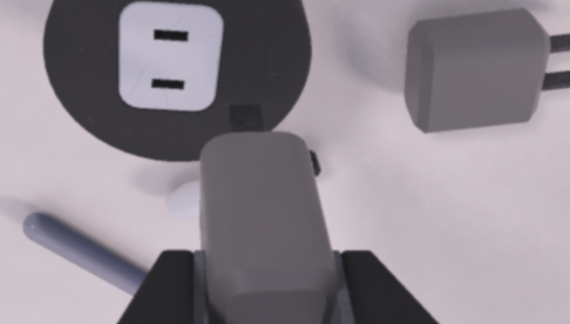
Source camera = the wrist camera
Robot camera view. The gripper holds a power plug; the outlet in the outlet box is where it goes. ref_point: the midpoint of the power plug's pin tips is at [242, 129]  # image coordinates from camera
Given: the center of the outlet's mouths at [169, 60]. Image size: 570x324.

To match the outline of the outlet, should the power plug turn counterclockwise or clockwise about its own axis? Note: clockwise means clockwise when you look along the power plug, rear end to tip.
clockwise
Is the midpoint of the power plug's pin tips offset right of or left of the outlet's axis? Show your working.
Tip at [242, 129], outlet at [169, 60]
Gap along the axis ≈ 15.0 mm
Pushed straight in, it lands at [238, 88]
Its miss has a component of 68.5 px right
Scale that way ≈ 4.47 px/mm
Offset = 68.5 / 4.47 = 15.3 mm
So: right
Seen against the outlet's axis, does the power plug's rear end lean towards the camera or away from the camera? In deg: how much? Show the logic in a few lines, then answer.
If it were straight, the power plug would be seen about 39° from end-on
It's seen about 43° from end-on
Its rear end leans 43 - 39 = 4° away from the camera, so its tip points towards the camera
So: 4 degrees away
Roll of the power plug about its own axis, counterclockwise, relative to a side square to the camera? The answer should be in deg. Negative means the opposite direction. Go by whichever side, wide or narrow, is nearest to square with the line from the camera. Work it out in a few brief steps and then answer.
Across its tip, its midline runs from [227, 129] to [257, 128]
Square to the camera, that would run from [227, 131] to [257, 127]
So it's rolled about 9° clockwise
So: -9
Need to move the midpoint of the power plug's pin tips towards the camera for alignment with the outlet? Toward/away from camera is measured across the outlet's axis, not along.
yes
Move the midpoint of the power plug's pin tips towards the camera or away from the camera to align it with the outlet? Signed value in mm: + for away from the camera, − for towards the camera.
-7.9
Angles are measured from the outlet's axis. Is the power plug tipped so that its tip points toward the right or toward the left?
Its tip points toward the left.
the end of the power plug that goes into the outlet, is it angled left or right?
left
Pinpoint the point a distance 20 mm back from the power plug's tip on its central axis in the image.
[252, 201]
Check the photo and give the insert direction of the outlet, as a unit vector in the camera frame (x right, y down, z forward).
[-0.03, -0.63, 0.78]
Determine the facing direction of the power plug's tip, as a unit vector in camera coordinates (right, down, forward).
[-0.07, -0.68, 0.73]
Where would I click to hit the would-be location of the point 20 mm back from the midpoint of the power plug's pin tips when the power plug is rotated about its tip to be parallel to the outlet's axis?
[249, 196]
